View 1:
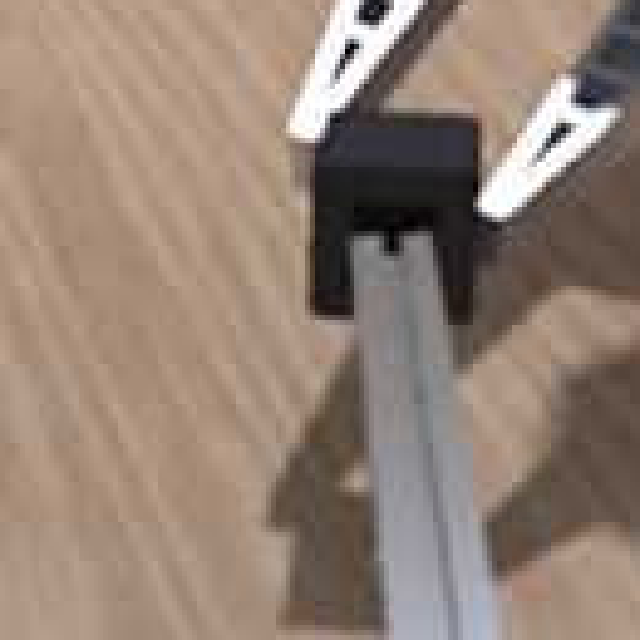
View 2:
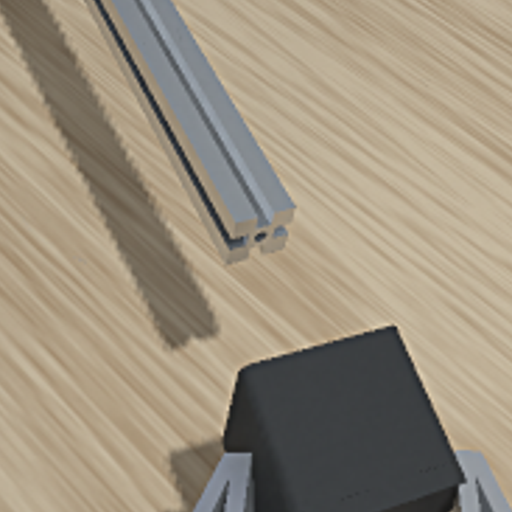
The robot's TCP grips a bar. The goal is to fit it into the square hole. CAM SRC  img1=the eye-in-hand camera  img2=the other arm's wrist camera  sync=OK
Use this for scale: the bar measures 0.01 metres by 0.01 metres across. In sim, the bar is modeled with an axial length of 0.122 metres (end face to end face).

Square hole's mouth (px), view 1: [393, 246]
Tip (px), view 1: [391, 271]
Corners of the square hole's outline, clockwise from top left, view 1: [352, 204], [438, 209], [434, 287], [349, 282]
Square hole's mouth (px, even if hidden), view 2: [308, 385]
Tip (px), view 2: [260, 236]
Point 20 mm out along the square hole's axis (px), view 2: [263, 272]
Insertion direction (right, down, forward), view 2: [0.40, 0.74, -0.54]
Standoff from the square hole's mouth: 23 mm
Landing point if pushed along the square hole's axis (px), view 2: [312, 365]
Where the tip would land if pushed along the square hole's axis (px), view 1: [398, 206]
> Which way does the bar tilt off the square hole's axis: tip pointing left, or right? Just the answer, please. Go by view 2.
Right
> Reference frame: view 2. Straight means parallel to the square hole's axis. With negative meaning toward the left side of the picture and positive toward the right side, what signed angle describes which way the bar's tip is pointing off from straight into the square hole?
+7°
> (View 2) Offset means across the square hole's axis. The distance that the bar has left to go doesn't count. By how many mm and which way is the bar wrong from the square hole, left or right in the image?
2 mm right
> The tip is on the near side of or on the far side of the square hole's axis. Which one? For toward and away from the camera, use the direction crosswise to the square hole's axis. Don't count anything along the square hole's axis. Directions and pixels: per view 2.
Near side
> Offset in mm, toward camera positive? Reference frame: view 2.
6 mm
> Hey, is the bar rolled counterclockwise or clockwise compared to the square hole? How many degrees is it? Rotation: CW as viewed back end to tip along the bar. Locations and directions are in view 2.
4° counterclockwise
